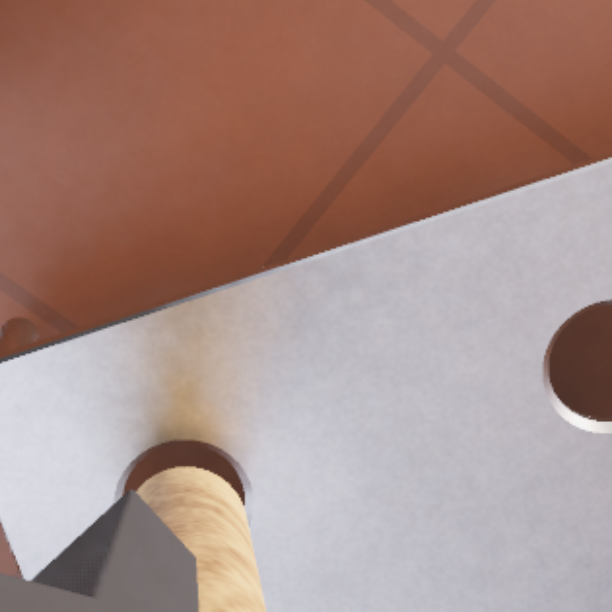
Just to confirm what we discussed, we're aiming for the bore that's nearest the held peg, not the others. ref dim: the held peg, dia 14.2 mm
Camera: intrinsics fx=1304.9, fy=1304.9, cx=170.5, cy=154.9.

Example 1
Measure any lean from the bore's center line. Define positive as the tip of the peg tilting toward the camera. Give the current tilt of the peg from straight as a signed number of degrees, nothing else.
-13
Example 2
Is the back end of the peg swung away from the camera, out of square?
No
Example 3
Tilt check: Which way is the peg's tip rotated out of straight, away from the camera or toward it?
The tip is rotated 13° away from the camera.
